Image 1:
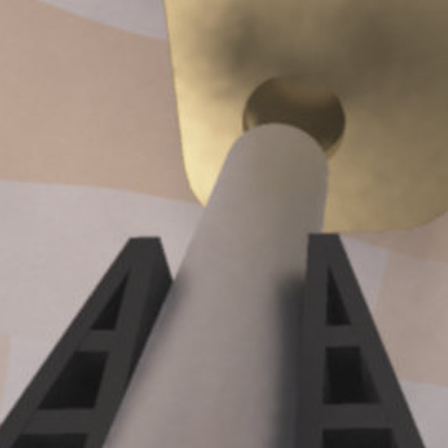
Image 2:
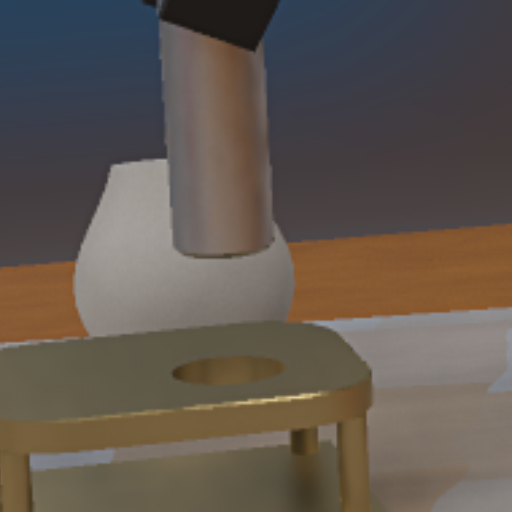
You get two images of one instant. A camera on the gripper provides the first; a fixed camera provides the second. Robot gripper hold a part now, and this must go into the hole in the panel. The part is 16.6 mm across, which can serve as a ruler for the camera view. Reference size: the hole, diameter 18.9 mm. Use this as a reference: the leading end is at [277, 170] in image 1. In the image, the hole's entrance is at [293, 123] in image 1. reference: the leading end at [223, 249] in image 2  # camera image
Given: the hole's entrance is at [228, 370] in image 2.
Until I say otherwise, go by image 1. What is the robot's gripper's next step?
It's lined up and straight, so slide it straight in.
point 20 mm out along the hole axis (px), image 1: [282, 166]
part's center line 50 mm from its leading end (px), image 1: [226, 361]
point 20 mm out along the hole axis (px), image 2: [221, 252]
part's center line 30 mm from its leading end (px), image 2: [213, 67]
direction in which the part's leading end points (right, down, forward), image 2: [0.07, 0.96, 0.26]
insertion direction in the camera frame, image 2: [0.07, 0.96, 0.26]
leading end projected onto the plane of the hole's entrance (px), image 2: [231, 371]
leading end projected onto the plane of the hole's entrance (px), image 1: [289, 125]
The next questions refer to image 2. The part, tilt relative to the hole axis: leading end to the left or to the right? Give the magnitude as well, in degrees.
0°
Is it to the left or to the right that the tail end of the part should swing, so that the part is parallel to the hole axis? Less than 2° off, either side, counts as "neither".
neither
